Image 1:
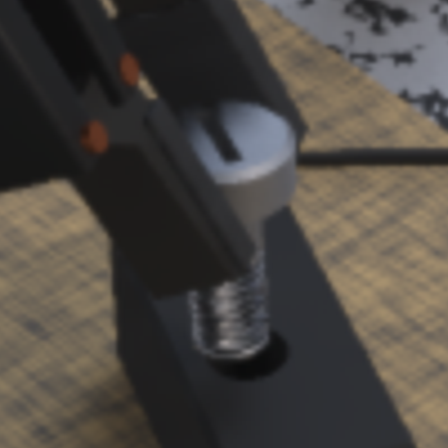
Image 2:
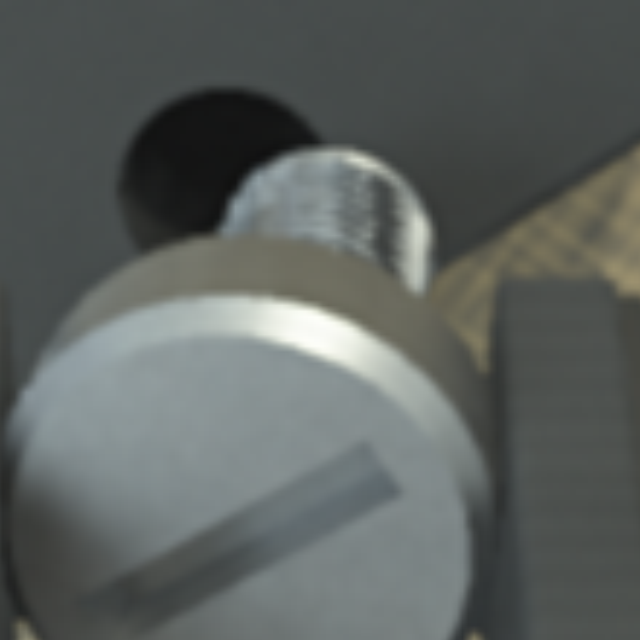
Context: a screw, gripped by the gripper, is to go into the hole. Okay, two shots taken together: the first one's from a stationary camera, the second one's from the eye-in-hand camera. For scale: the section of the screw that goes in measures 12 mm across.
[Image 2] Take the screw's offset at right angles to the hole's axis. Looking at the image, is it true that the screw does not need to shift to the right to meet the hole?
Yes
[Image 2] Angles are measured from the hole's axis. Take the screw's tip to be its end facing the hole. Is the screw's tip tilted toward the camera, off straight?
Yes.
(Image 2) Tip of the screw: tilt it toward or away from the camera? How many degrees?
Away, 3°
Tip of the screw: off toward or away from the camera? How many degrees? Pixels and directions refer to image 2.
Toward, 3°
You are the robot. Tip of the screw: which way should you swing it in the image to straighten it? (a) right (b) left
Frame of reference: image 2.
b
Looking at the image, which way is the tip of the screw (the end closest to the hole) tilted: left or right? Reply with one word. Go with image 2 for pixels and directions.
right
